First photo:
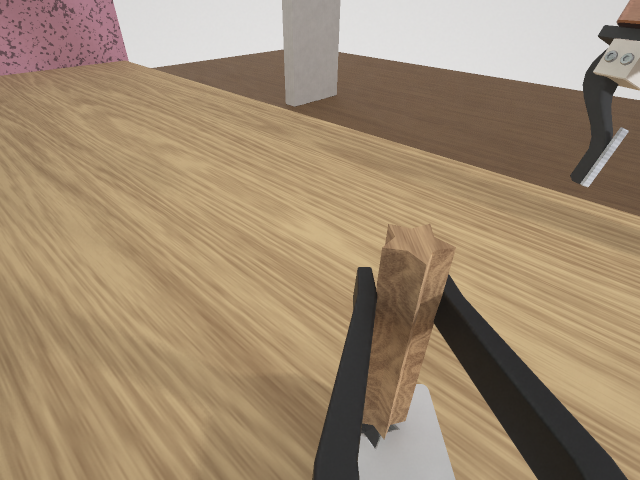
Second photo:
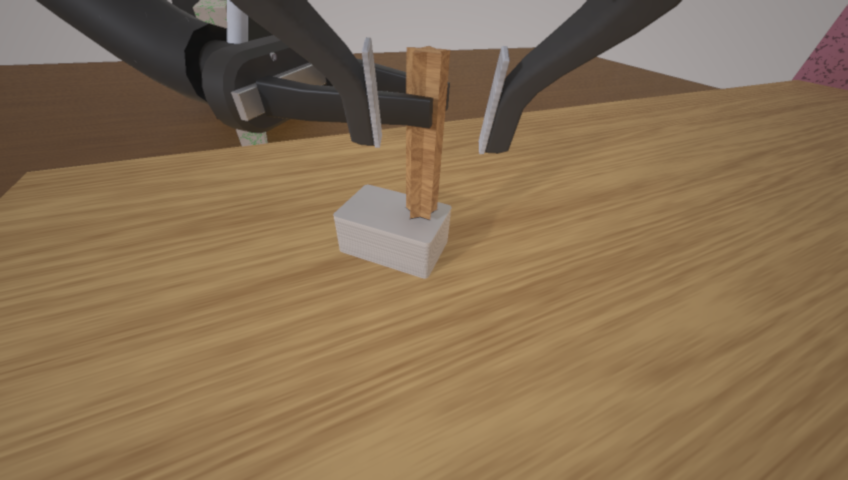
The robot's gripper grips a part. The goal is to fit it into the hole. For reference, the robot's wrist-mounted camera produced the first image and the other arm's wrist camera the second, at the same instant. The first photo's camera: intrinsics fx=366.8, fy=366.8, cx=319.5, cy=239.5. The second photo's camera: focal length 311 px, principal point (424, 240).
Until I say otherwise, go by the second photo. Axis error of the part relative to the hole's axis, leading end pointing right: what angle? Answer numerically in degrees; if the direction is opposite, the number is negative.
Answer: +0.1
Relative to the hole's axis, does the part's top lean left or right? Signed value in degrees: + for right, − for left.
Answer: -0.1
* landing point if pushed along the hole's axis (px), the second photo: (421, 214)
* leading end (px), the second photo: (421, 211)
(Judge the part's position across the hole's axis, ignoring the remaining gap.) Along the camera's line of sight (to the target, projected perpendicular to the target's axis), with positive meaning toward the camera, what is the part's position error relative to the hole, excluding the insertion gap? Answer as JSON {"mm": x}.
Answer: {"mm": 5}
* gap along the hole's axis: 4 mm
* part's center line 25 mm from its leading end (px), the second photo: (422, 186)
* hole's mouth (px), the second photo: (421, 211)
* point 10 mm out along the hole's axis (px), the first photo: (372, 411)
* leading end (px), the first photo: (379, 413)
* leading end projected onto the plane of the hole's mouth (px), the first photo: (379, 417)
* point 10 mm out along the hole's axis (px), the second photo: (421, 202)
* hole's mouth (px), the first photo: (371, 420)
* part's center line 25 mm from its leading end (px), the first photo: (385, 388)
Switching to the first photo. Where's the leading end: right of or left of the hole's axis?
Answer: right
